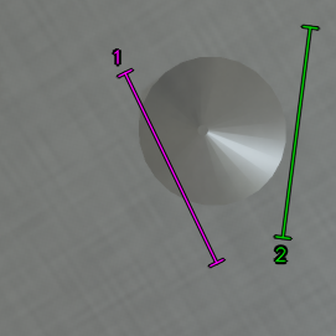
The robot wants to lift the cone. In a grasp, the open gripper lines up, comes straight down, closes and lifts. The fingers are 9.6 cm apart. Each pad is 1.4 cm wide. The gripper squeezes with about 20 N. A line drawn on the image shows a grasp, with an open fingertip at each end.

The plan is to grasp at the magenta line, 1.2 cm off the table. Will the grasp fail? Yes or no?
Yes
